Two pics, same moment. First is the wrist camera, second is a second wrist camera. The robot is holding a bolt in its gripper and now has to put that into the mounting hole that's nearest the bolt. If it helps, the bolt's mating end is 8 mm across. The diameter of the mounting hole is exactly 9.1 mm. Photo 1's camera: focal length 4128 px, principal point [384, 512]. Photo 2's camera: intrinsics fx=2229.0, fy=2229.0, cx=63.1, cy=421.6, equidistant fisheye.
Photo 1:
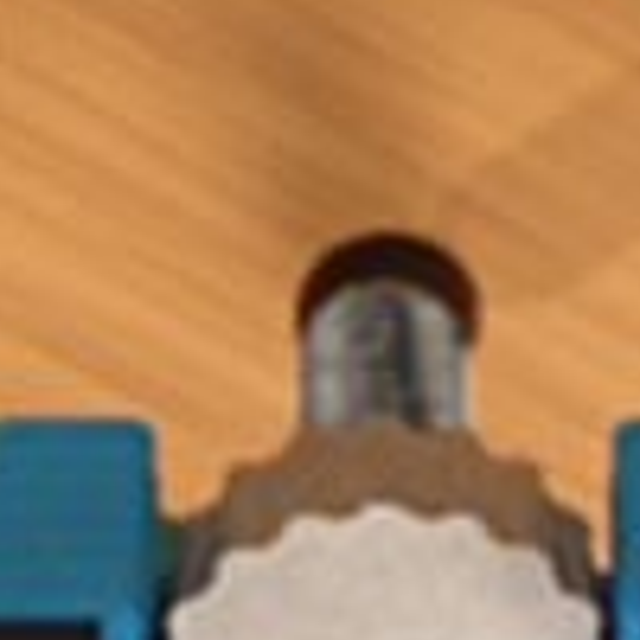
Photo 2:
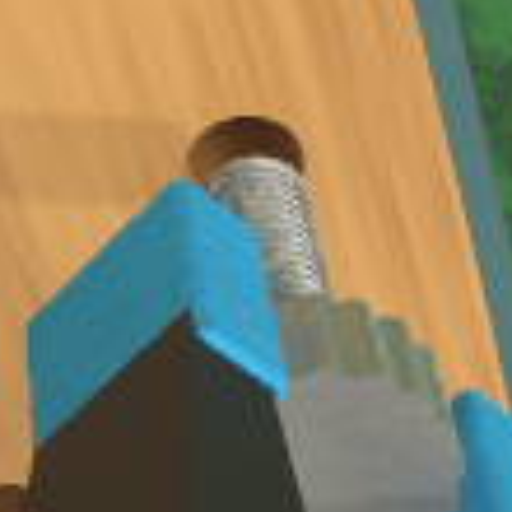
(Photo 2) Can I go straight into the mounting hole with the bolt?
Yes. It's lined up and straight, so slide it straight in.
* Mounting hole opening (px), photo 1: [388, 317]
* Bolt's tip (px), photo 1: [383, 356]
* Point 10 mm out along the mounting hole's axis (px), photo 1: [388, 411]
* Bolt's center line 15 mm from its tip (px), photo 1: [384, 506]
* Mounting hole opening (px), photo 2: [244, 167]
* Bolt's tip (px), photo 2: [253, 199]
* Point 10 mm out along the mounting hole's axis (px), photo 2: [260, 243]
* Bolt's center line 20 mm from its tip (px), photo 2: [287, 366]
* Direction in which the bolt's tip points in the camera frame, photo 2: [-0.04, -0.63, 0.78]
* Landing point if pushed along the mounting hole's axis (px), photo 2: [247, 168]
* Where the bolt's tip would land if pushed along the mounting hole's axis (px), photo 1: [383, 318]
